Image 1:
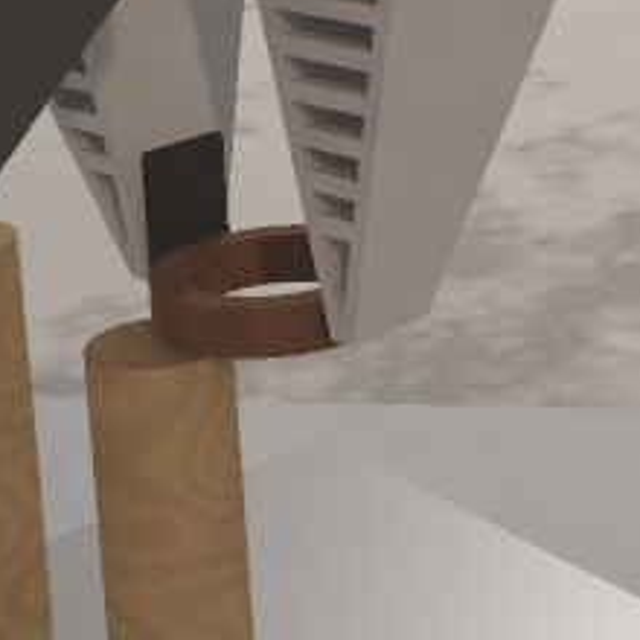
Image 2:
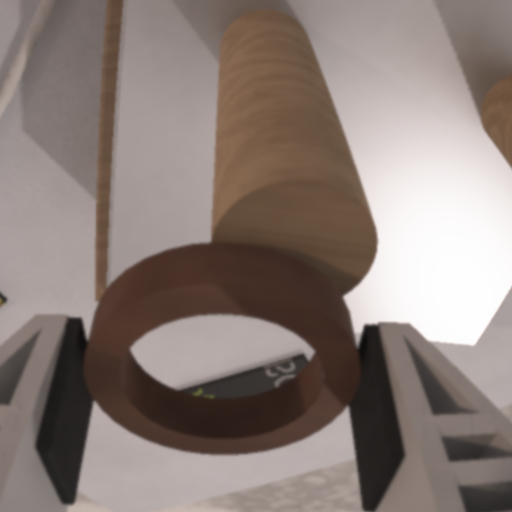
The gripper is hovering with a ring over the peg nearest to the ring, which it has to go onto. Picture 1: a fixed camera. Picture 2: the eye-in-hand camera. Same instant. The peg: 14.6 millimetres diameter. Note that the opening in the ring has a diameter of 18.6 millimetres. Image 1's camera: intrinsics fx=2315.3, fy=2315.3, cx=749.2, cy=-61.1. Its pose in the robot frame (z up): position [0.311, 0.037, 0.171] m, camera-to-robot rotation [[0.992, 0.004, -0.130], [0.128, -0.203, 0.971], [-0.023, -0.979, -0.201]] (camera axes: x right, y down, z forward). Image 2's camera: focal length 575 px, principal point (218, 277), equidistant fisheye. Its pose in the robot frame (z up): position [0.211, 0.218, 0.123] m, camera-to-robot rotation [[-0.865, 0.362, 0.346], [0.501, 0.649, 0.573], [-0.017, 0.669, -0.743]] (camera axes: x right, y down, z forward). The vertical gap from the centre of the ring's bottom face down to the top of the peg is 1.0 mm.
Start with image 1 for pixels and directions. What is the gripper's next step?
Shift the ring 12.1 mm left and 1.7 mm to the near side. Then slide it straight on.
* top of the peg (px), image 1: (158, 342)
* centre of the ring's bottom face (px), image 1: (279, 313)
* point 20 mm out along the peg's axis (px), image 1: (143, 151)
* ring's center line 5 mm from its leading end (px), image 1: (275, 267)
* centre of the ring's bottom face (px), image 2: (222, 341)
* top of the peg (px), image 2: (295, 251)
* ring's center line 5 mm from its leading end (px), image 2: (221, 382)
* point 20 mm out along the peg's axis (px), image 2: (318, 457)
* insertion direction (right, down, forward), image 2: [0.02, -0.67, 0.74]
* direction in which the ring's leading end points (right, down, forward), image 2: [0.02, -0.67, 0.74]
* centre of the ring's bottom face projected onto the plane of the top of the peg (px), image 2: (222, 334)
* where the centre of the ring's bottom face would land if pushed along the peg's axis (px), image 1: (279, 323)
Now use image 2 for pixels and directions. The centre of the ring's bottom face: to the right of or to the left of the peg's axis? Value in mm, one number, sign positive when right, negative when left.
-7.0
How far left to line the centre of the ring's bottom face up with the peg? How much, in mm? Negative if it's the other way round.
-7.0
